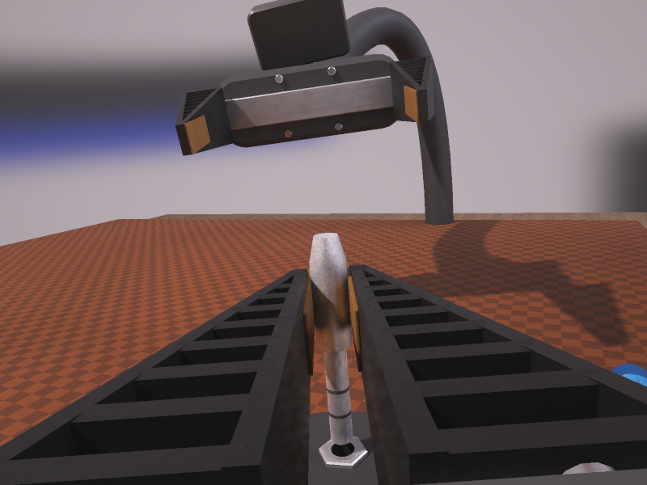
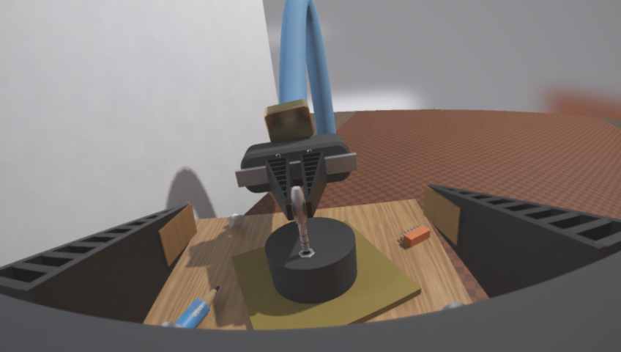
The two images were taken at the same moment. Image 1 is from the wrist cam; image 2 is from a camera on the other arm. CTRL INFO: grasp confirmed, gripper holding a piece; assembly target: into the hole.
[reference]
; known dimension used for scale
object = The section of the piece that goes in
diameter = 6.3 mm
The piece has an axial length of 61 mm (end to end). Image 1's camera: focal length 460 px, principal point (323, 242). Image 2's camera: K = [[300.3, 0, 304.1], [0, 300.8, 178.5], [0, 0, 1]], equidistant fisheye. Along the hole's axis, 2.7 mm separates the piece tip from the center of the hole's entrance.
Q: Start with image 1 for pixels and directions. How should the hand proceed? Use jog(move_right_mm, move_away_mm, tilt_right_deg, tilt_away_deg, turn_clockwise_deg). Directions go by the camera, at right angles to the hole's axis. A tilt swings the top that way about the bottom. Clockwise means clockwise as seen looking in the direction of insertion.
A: jog(0.0, -0.2, 0, 0, 0)
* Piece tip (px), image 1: (342, 440)
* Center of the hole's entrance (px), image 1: (342, 448)
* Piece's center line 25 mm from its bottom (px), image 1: (335, 360)
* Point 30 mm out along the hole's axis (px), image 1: (335, 353)
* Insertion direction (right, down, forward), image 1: [0.08, 0.97, 0.22]
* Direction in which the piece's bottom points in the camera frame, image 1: [0.08, 0.97, 0.22]
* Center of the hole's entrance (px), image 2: (306, 252)
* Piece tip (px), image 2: (306, 250)
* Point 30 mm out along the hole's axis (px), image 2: (301, 223)
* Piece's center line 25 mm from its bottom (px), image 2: (302, 226)
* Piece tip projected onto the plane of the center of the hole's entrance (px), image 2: (306, 252)
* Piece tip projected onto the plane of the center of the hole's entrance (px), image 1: (342, 448)
